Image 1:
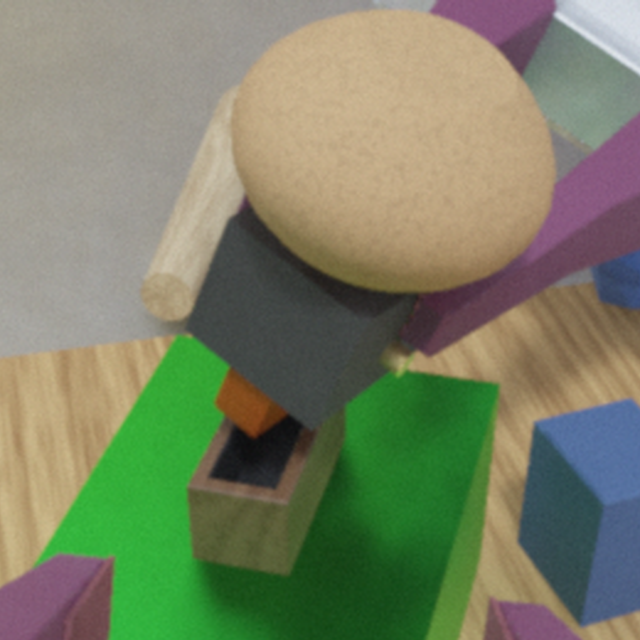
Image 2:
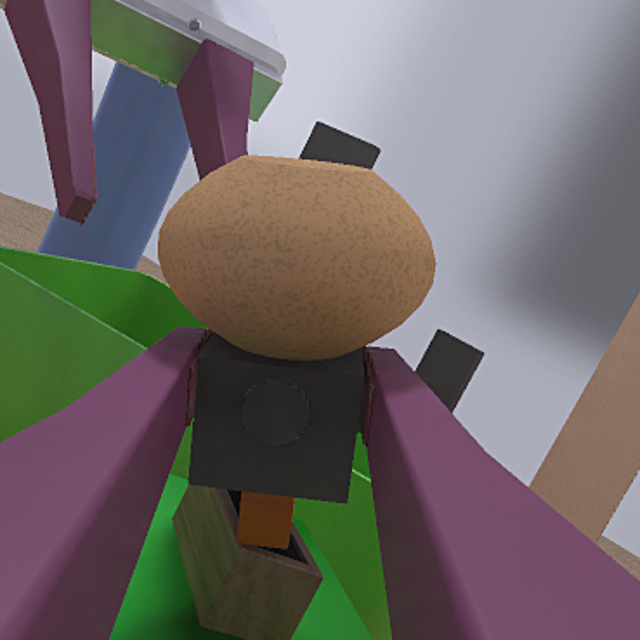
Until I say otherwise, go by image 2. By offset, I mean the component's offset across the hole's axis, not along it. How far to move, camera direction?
5.3 mm away from the camera.

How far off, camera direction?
5.3 mm too close to the camera.

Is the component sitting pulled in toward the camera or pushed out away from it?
Pulled in toward the camera, 5.3 mm.

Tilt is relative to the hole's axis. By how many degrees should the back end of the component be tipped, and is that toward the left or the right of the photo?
20°, toward the right.

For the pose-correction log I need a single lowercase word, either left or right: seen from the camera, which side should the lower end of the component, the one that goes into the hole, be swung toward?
left

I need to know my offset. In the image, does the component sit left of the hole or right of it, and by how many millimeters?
Right of it, 1.6 mm

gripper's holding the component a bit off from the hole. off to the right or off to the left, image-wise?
to the right

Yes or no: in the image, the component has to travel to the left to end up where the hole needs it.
Yes

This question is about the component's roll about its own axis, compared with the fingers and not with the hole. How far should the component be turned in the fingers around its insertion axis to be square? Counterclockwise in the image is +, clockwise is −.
2°

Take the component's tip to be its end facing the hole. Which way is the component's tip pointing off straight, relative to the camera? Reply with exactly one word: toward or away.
away

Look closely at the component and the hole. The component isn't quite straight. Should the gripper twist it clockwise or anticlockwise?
anticlockwise

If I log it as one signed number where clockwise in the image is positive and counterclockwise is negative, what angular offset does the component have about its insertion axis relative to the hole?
19°

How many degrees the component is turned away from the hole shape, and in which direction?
19° clockwise
